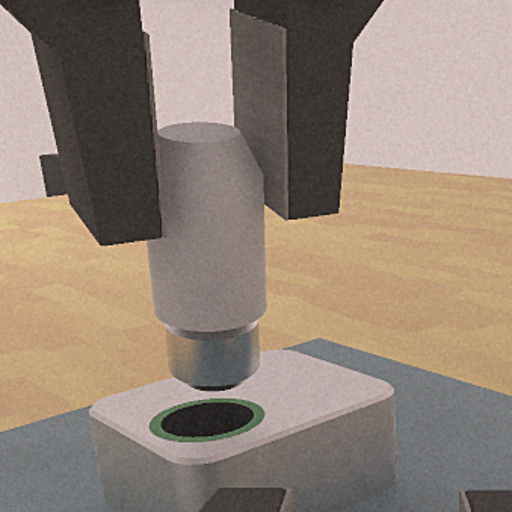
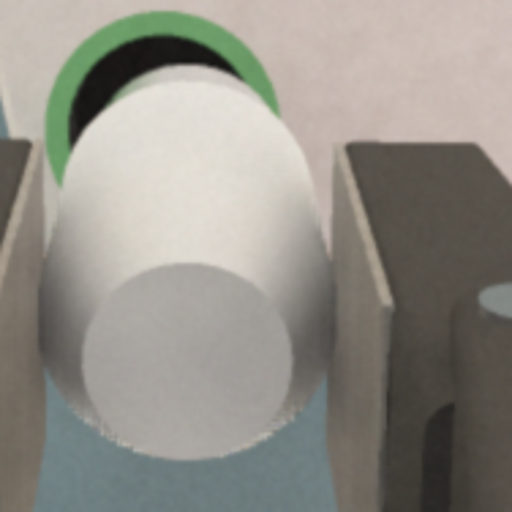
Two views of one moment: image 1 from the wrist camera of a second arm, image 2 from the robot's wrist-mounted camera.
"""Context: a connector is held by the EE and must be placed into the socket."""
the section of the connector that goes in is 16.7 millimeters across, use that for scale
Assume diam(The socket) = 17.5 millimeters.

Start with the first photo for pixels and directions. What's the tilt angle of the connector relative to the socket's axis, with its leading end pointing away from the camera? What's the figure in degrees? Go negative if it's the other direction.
10

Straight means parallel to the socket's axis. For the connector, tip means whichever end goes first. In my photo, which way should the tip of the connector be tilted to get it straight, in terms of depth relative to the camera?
Toward the camera
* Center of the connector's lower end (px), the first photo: (215, 375)
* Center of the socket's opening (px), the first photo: (207, 419)
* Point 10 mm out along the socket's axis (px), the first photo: (201, 369)
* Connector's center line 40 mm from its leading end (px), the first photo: (201, 158)
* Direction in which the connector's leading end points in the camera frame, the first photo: [-0.04, 0.85, 0.53]
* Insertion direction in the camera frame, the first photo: [0.05, 0.93, 0.38]
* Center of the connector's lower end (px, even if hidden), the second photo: (186, 152)
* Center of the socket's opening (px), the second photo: (162, 129)
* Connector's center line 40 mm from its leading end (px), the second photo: (187, 334)
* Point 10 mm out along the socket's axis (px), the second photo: (162, 140)
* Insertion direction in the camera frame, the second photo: [0.00, -0.02, 1.00]
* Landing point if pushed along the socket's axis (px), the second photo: (186, 142)
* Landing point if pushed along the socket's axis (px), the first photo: (220, 418)

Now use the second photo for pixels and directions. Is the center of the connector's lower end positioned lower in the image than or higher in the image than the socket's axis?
Lower
